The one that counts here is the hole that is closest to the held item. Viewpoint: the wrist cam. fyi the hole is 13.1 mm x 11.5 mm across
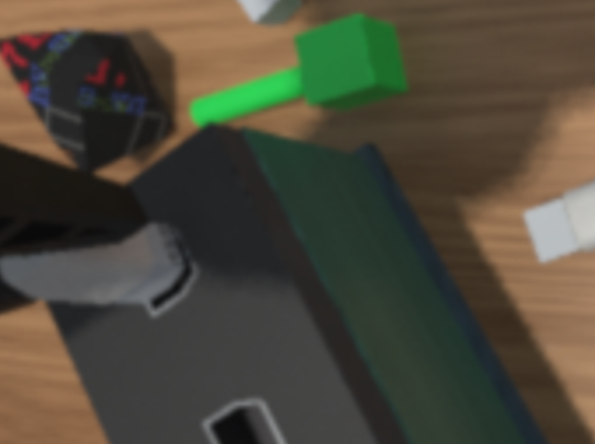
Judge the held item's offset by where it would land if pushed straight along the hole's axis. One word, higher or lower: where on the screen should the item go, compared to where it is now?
lower
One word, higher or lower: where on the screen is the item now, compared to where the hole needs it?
higher
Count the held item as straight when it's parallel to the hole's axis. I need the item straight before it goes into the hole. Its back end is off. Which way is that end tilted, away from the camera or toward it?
Away from the camera.
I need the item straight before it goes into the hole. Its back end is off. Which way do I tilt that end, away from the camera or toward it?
Toward the camera.
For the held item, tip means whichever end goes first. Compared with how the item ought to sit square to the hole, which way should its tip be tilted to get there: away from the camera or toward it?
Away from the camera
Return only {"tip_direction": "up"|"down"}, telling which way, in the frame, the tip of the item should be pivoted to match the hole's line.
{"tip_direction": "up"}
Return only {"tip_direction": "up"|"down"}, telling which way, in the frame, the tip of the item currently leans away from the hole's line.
{"tip_direction": "down"}
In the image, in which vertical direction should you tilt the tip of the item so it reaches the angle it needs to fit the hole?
Up
